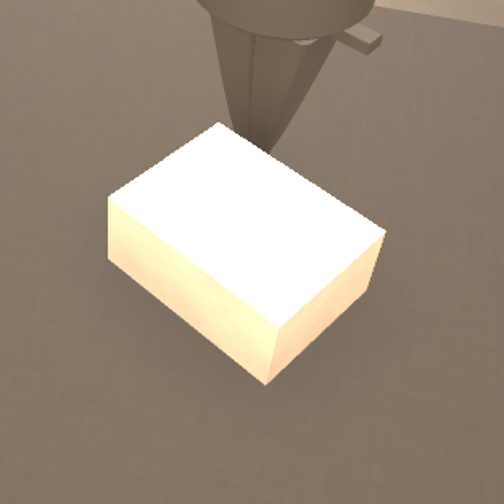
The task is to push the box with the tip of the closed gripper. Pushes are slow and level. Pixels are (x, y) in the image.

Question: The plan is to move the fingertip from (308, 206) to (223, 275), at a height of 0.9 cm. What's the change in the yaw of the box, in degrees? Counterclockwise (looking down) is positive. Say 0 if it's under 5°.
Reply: 0
